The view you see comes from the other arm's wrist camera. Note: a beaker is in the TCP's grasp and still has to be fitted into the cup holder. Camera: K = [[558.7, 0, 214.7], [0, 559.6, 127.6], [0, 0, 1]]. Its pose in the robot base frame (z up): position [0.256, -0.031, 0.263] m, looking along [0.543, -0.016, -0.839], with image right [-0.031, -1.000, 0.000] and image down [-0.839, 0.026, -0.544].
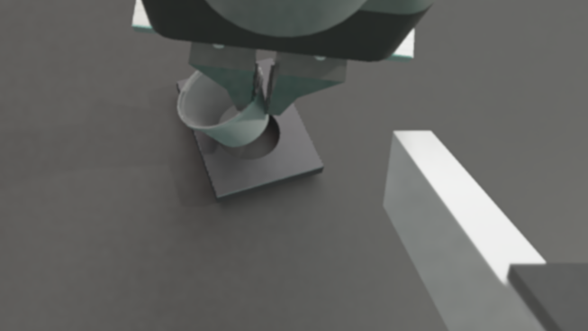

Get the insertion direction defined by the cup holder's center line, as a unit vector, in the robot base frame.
[0.00, 0.00, -1.00]
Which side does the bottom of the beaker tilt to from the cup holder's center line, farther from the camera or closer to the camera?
closer
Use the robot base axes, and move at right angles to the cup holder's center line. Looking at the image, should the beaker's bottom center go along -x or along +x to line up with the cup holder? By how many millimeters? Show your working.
Move right ≈ 3.6 mm, along [-0.13, -0.99, 0.00]
Move farther from the camera ≈ -0.6 mm, along [0.99, -0.13, 0.00]
x: 3.6 × -0.13 + -0.6 × 0.99 = -1.1 mm
So: -x, 1.1 mm
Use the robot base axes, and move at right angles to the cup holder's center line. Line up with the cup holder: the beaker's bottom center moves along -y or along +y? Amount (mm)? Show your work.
Move right ≈ 3.6 mm, along [-0.13, -0.99, 0.00]
Move farther from the camera ≈ -0.6 mm, along [0.99, -0.13, 0.00]
y: 3.6 × -0.99 + -0.6 × -0.13 = -3.5 mm
So: -y, 3.5 mm
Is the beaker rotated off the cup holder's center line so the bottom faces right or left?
right
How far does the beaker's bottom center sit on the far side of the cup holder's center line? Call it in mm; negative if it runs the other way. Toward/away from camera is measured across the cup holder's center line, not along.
0.6
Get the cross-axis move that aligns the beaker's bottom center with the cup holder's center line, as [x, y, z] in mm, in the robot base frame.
[-1.0, -3.5, 0.0]
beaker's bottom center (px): [242, 122]
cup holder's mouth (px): [248, 131]
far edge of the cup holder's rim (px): [250, 105]
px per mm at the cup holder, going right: 1.9
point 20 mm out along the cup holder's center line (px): [250, 110]
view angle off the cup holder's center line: 33°
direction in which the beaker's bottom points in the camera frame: [0.45, 0.57, 0.68]
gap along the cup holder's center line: 7.1 mm
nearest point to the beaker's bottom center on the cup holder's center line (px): [248, 124]
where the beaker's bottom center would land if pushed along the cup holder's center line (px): [241, 130]
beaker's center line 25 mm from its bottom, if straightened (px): [244, 94]
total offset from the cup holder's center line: 3.6 mm
